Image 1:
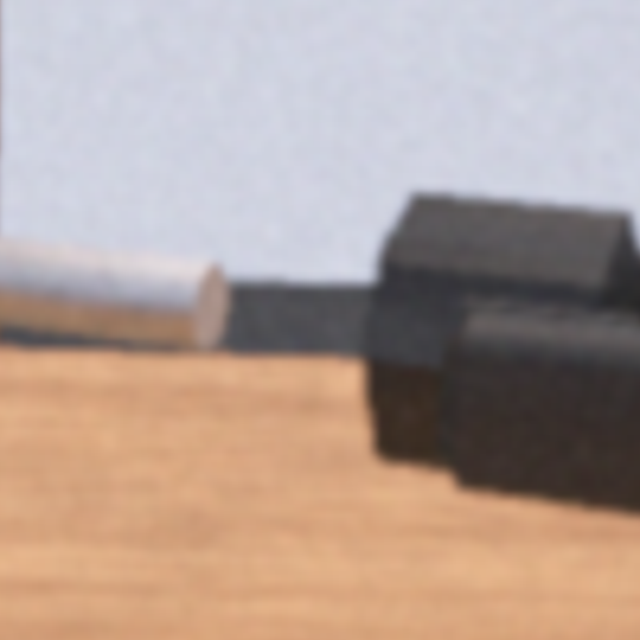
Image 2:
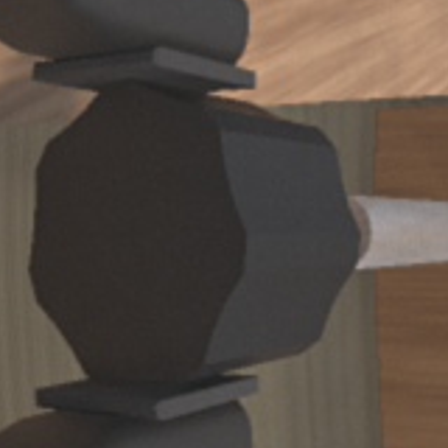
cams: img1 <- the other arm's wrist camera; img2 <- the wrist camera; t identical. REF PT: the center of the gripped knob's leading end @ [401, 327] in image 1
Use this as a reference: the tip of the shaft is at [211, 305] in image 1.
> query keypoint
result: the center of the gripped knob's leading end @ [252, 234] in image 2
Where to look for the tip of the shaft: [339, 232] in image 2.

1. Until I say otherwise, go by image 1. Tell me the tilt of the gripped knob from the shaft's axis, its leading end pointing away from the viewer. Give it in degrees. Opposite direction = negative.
0.0
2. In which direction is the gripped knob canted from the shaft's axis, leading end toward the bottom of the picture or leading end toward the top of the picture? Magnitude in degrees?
down, 0.1°
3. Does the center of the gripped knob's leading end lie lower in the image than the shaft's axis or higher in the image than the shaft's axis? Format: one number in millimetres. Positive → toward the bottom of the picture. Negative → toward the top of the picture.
-0.1
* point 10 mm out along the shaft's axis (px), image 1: [312, 318]
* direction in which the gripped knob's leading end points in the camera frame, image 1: [-0.93, -0.10, 0.34]
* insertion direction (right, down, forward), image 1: [-0.93, -0.10, 0.34]
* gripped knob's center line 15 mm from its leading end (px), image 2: [157, 235]
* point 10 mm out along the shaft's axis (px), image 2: [295, 233]
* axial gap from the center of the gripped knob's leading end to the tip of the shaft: 18.4 mm
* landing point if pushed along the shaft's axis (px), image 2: [340, 232]
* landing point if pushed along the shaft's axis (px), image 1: [211, 304]
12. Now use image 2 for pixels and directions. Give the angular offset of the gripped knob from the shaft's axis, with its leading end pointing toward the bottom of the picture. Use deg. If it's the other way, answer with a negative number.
0.0
